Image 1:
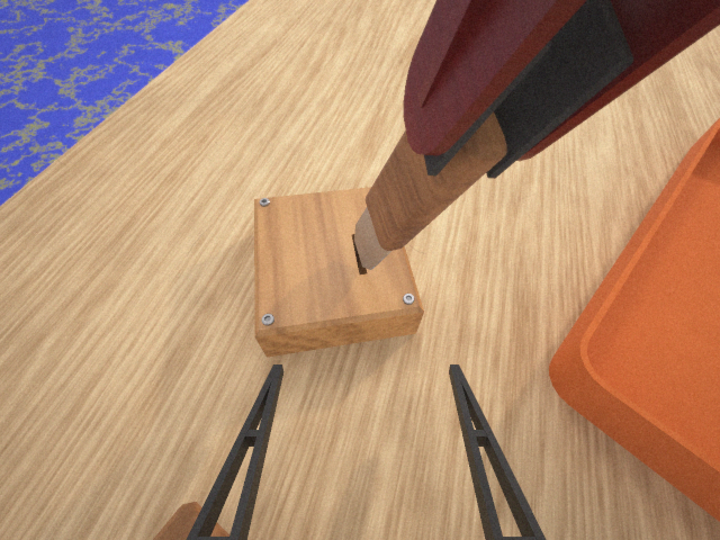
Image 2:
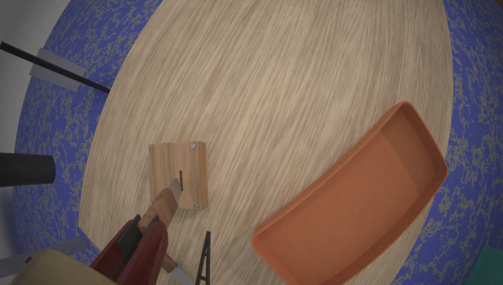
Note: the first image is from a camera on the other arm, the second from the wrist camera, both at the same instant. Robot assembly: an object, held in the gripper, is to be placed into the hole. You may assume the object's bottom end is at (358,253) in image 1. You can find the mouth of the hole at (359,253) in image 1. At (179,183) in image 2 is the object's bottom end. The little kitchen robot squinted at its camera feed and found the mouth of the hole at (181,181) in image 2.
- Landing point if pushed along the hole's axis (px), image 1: (358,257)
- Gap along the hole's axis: 3 mm
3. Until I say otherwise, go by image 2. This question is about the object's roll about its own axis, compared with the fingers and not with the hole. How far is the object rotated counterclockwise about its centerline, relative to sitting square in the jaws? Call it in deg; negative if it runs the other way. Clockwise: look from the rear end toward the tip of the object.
+10
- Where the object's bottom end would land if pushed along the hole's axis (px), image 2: (180,183)
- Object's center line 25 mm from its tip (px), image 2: (172,194)
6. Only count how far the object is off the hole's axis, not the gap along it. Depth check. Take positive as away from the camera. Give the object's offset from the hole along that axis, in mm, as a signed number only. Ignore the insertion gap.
+1
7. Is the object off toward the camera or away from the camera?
away from the camera
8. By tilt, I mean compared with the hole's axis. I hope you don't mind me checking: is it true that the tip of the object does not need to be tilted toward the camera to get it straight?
No
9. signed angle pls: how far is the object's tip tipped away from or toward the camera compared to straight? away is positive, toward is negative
+8°
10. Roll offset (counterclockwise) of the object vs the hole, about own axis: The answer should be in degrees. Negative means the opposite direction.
+10
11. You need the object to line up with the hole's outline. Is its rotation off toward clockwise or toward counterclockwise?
It's off toward counterclockwise.
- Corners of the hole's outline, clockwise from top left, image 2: (179,170), (181,170), (183,191), (180,191)
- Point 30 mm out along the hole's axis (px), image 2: (165,184)
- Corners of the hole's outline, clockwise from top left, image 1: (351,234), (358,233), (367,273), (359,274)
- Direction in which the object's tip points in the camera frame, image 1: [-0.29, 0.28, 0.92]
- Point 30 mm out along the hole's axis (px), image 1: (360,205)
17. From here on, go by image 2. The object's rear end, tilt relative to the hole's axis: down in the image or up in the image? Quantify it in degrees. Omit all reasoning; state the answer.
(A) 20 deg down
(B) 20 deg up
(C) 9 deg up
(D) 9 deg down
A
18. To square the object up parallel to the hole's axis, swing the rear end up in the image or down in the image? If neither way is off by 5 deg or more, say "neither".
Up
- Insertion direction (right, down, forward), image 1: [-0.03, 0.55, 0.83]
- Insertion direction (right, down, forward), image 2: [0.14, 0.09, 0.99]
